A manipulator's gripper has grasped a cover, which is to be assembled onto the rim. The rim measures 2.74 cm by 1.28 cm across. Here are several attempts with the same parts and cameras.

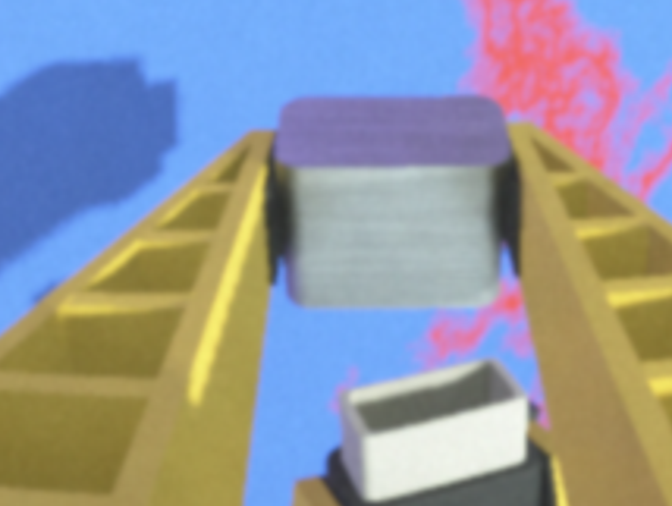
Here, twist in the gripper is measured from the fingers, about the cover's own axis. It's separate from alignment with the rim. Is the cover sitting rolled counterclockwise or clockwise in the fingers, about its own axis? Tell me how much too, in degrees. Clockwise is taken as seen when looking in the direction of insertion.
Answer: 0.2° clockwise
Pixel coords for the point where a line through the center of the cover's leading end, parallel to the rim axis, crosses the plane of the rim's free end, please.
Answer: (395, 366)

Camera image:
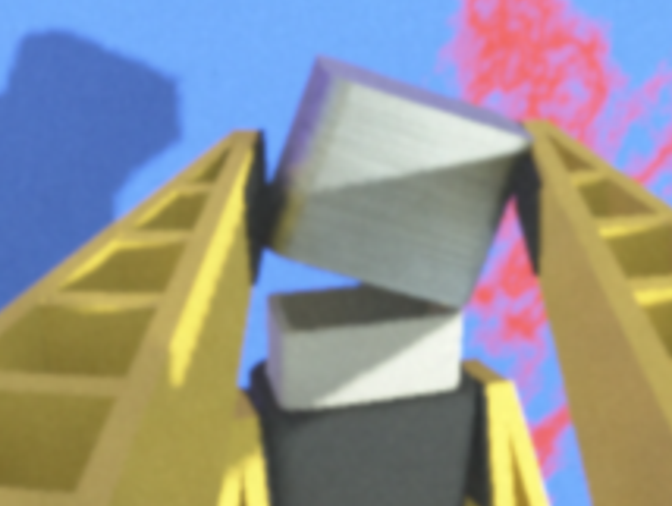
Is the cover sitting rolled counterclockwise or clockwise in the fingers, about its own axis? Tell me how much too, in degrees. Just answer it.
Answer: 10.4° counterclockwise
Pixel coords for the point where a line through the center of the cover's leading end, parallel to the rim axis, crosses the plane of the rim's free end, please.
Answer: (360, 296)

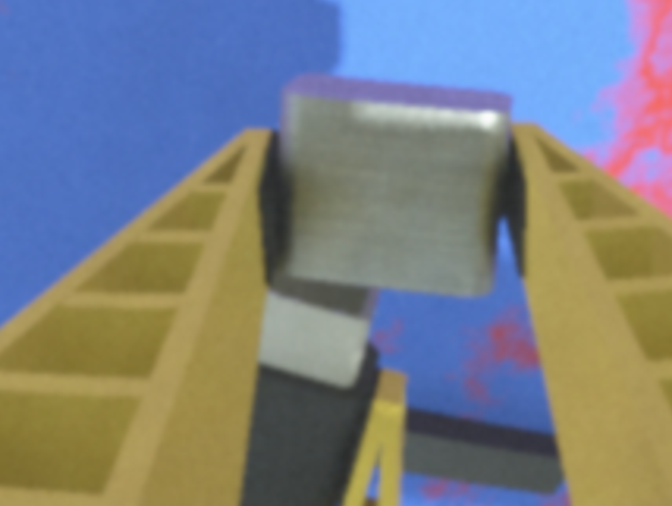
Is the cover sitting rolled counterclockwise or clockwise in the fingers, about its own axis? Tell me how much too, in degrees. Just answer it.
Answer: 8.2° clockwise
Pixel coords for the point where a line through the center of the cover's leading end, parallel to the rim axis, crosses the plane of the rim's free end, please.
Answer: (373, 315)

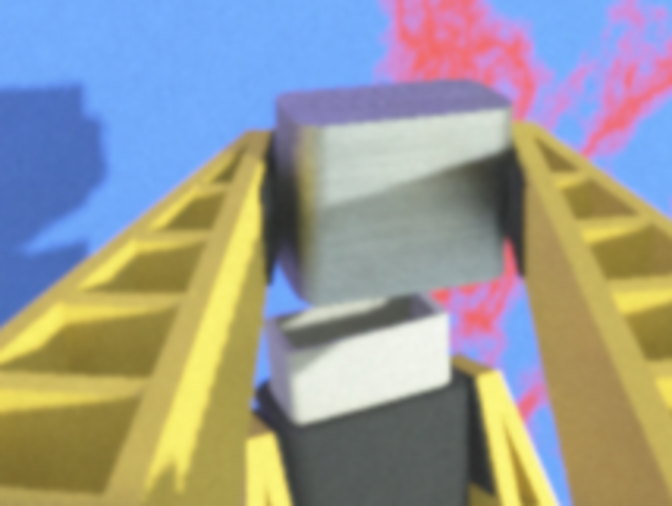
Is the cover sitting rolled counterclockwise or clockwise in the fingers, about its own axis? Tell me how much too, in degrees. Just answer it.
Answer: 18.8° counterclockwise
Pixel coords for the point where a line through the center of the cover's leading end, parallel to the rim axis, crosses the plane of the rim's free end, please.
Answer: (395, 334)

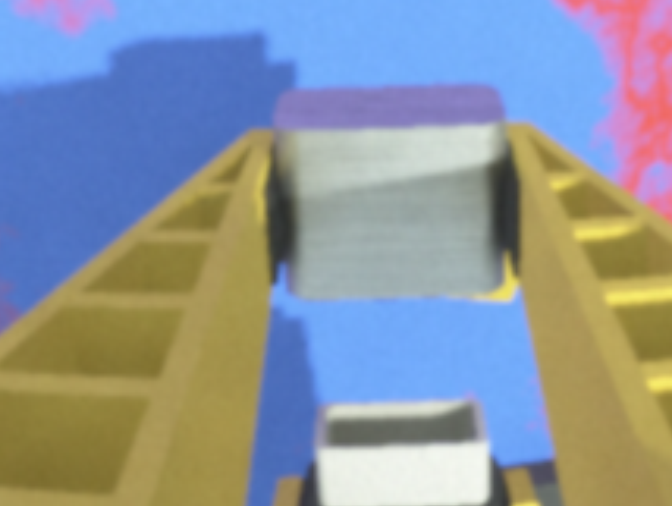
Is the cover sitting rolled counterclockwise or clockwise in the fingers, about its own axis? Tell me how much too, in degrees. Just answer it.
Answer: 0.0°
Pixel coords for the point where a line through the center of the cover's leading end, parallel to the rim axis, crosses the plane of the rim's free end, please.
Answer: (400, 423)

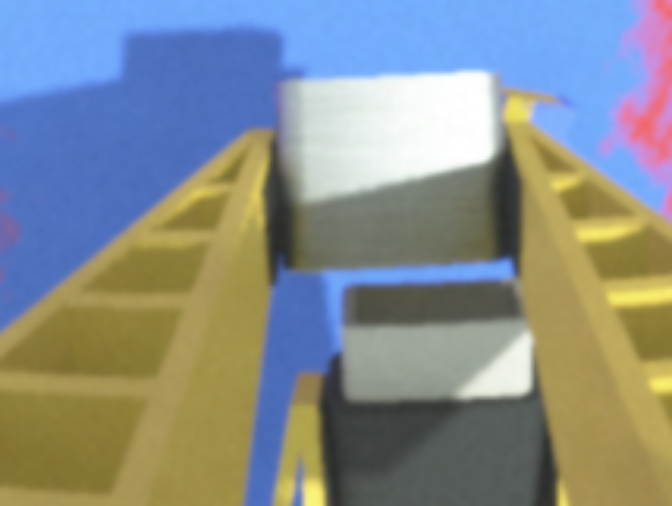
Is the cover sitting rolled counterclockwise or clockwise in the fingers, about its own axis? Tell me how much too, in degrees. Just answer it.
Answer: 3.3° counterclockwise
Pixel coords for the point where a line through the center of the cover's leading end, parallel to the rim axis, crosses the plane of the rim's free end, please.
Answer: (396, 298)

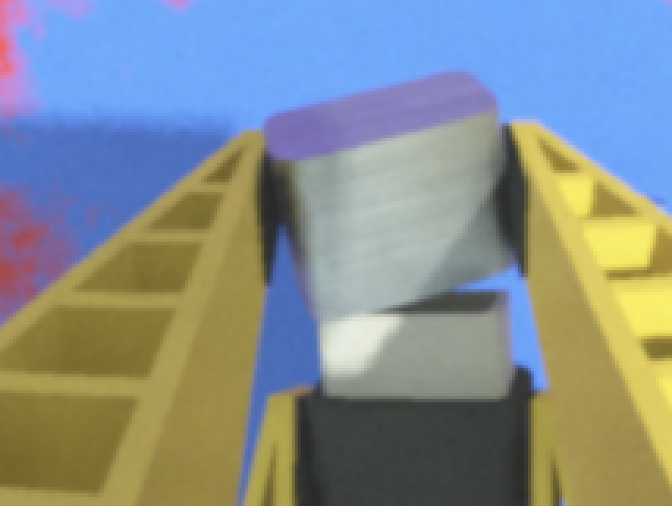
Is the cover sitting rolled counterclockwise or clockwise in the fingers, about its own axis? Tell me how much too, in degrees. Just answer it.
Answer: 14.6° counterclockwise
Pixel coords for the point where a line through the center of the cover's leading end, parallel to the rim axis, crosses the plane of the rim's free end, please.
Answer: (407, 298)

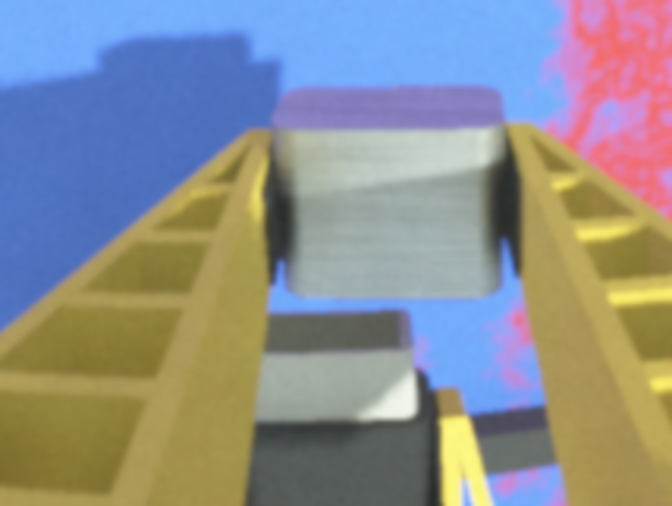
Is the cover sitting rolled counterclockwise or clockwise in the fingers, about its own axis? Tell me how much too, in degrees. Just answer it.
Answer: 4.0° clockwise
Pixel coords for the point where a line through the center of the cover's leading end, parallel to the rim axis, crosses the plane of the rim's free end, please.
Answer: (397, 340)
